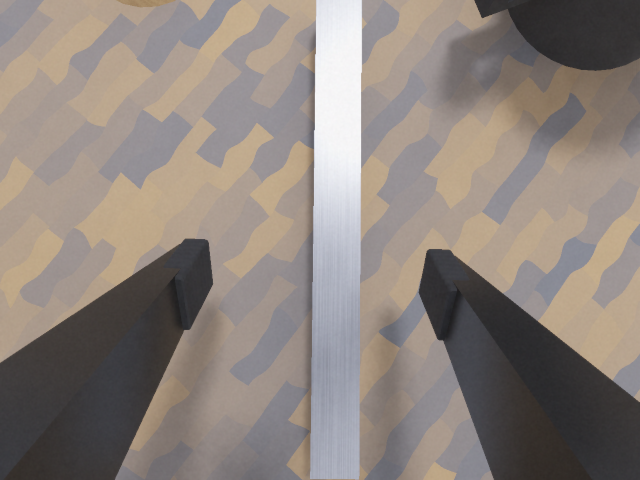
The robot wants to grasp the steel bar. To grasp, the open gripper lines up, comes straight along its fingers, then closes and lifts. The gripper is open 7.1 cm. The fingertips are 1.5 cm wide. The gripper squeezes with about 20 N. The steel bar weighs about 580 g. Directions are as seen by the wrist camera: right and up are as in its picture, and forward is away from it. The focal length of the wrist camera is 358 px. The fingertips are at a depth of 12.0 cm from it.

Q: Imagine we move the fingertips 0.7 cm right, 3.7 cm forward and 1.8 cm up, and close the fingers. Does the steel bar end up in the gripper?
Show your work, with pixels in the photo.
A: Open fingertips: (253, 217) and (415, 224)
Their height above the table: 1.1 cm
Way in: clear.
The fingers overlap it by 1.4 cm from their tips.
Width at the pads: 1.9 cm
Once gripped, the pads press on it head-on.
Weight: about 580 g
Center of mass: (335, 230)
The pads can hold that.
Answer: Yes
